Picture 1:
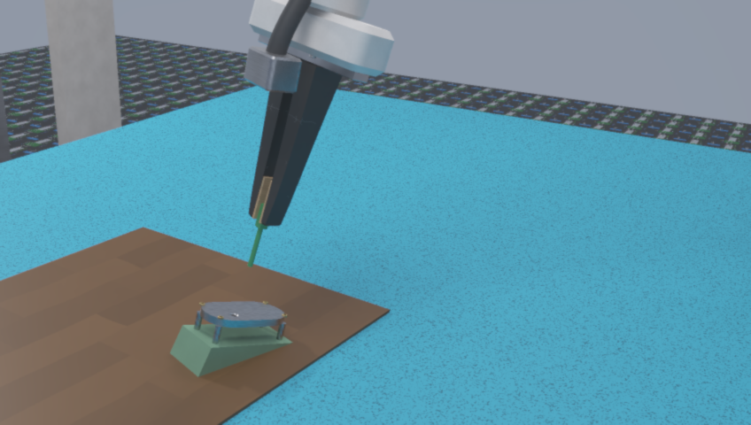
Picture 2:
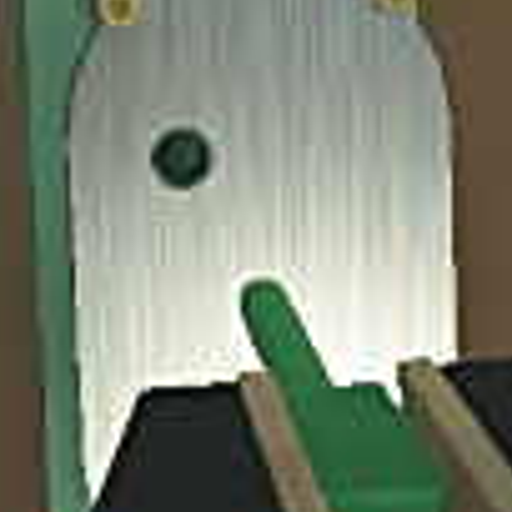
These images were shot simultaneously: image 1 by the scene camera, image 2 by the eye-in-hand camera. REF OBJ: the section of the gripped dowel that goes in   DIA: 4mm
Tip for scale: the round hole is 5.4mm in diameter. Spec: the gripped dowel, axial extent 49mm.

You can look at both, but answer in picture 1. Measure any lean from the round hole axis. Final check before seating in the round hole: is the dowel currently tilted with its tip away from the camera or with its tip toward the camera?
It is tilted with its tip 3° away from the camera.

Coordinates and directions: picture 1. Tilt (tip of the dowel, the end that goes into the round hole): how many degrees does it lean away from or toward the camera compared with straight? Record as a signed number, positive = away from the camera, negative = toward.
3°

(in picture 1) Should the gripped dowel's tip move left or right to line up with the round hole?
Left

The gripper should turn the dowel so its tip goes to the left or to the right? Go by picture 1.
So the tip goes to the right.

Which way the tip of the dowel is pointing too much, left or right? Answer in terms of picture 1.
It points too much to the left.
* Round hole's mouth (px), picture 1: [234, 314]

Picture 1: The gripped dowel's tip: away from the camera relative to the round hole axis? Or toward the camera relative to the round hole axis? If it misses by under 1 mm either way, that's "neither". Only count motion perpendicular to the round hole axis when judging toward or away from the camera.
Away

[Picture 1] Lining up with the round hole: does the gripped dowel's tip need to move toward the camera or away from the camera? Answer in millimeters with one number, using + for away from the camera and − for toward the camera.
-3.0
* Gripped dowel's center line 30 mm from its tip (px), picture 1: [260, 229]
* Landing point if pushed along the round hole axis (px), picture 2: [187, 205]
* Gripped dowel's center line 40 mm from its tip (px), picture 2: [350, 492]
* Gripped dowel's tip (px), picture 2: [262, 302]
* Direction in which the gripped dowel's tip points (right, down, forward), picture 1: [-0.29, 0.93, 0.22]
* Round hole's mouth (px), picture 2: [182, 159]
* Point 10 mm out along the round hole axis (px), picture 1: [236, 302]
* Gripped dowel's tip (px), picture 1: [249, 266]
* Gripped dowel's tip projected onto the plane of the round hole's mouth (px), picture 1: [239, 314]
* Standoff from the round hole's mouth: 38.8 mm
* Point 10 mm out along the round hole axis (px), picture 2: [198, 176]

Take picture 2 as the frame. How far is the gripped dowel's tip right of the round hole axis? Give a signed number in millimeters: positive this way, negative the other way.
0.5

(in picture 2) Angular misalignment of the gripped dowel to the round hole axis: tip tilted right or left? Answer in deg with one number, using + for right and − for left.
4

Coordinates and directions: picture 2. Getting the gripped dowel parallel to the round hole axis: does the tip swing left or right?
Left
